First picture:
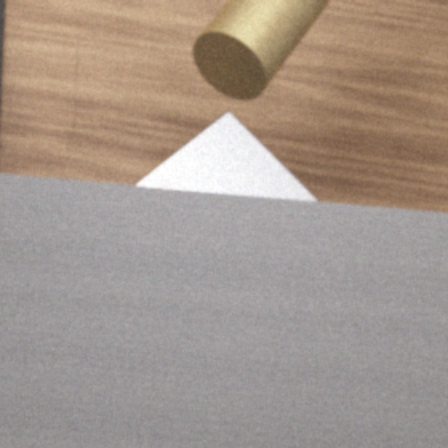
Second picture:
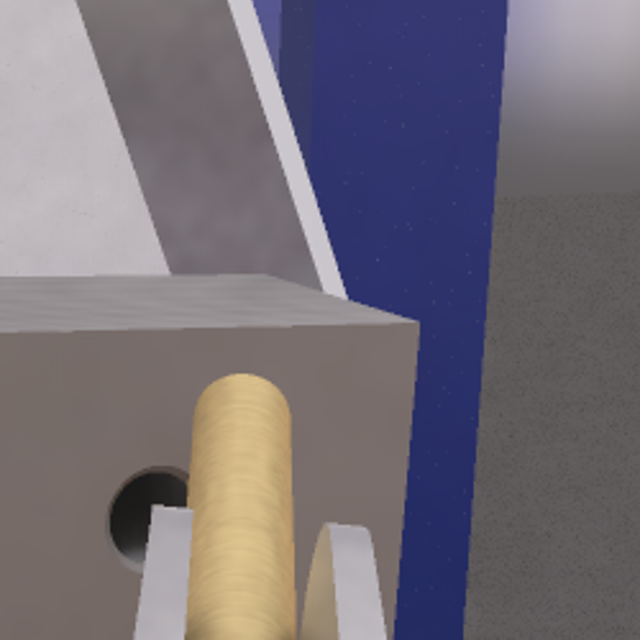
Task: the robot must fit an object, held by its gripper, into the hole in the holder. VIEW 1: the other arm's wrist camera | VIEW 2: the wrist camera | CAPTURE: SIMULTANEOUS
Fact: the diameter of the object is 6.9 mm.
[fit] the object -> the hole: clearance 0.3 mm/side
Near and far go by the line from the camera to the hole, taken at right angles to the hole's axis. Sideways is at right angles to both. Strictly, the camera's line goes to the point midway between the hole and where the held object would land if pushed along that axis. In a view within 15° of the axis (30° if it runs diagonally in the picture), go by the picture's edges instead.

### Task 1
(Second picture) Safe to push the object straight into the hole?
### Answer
No. Swing the object's back end 22.6° toward the top of the picture and 19.5° to the far side, pivoting on its tip. Shift the object 9.6 mm toward the bottom of the picture and 5.0 mm to the far side. Then push it straight in.
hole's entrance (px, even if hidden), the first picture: [208, 264]
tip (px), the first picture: [229, 66]
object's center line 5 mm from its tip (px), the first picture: [258, 28]
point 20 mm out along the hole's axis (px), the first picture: [223, 59]
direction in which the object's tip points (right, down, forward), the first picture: [-0.50, 0.74, -0.44]
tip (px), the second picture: [242, 418]
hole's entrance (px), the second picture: [156, 520]
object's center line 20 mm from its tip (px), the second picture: [238, 545]
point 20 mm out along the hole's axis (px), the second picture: [278, 591]
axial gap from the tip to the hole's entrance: 13.1 mm
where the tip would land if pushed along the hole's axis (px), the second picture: [163, 383]
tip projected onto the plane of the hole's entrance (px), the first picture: [218, 215]
